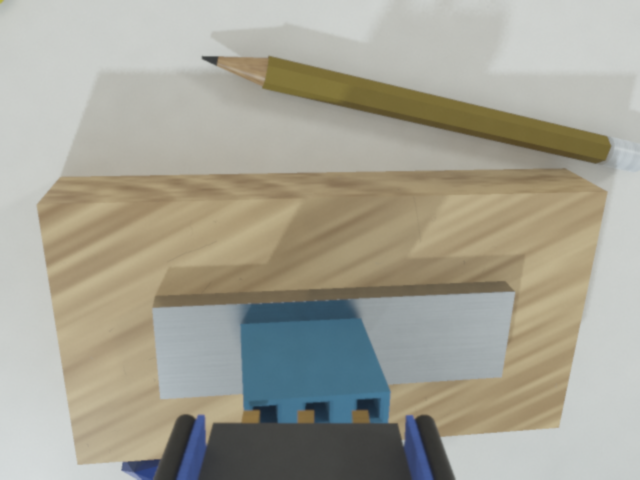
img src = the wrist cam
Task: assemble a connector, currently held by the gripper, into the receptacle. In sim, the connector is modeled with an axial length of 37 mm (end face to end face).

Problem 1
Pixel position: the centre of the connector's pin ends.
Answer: (305, 417)
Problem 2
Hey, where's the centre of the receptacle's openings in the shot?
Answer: (317, 414)
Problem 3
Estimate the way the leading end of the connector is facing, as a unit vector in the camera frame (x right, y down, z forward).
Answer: [-0.02, -0.26, 0.97]
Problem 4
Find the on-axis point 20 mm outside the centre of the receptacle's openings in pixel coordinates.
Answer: (331, 477)
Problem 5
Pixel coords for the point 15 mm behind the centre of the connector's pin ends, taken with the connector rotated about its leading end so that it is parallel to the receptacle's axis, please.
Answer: (314, 465)
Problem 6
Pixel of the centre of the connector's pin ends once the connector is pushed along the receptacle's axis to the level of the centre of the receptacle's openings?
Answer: (303, 407)
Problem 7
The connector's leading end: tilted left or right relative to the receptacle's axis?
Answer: Right
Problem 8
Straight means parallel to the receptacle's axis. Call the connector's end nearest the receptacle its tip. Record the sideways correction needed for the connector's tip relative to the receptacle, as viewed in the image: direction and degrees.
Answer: Left, 6°
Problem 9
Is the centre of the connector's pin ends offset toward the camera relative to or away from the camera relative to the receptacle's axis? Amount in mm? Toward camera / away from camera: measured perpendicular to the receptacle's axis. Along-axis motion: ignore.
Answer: 3 mm toward
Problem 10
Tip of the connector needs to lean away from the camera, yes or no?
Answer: No
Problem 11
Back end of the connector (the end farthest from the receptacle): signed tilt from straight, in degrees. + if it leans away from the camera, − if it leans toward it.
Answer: -9°
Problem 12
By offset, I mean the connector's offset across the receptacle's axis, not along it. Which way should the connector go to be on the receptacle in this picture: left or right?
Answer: right
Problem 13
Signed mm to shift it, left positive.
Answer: -3 mm
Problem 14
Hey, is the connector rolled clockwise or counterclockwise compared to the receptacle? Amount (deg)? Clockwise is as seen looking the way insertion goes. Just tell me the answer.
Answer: 0°
